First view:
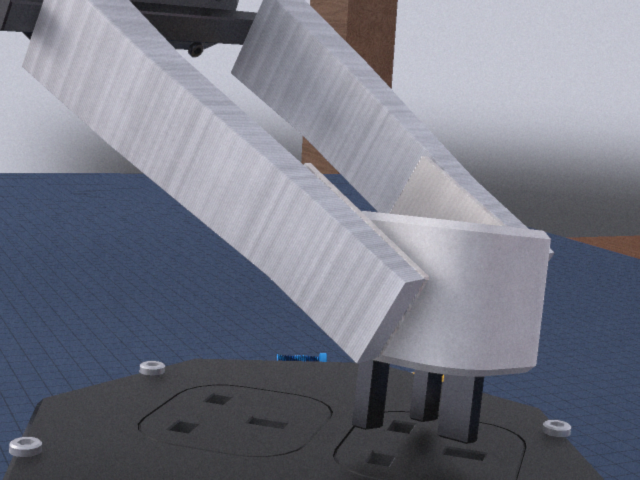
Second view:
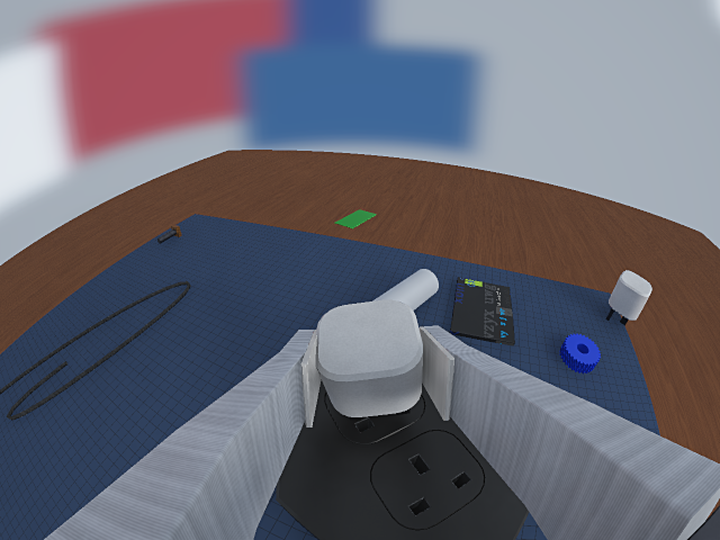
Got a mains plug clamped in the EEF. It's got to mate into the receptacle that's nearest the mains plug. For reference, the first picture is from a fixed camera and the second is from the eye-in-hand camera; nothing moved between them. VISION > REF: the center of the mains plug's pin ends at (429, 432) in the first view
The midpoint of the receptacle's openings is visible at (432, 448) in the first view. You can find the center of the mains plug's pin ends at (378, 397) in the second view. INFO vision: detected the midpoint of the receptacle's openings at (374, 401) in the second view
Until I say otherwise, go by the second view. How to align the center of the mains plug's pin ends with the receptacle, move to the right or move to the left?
Left
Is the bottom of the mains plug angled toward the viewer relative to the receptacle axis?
No
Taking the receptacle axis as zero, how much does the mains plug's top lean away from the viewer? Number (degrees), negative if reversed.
-5
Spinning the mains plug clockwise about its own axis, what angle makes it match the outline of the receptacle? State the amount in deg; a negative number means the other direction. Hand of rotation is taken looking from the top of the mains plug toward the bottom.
-25
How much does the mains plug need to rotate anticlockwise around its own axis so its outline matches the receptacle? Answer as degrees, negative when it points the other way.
25
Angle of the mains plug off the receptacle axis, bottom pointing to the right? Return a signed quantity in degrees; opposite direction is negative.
8
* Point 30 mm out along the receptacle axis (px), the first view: (442, 321)
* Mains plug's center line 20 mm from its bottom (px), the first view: (439, 345)
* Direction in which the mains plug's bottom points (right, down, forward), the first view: [-0.11, 0.99, 0.03]
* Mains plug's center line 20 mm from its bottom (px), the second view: (374, 375)
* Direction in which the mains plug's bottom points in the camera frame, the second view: [0.14, 0.80, 0.58]
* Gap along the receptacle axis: 4 mm
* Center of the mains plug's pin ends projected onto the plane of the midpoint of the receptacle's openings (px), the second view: (377, 401)
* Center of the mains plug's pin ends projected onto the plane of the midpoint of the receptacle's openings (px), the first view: (428, 449)
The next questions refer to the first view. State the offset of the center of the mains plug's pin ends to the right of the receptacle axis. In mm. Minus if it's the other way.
-1
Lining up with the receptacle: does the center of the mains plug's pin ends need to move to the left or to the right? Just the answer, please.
Right
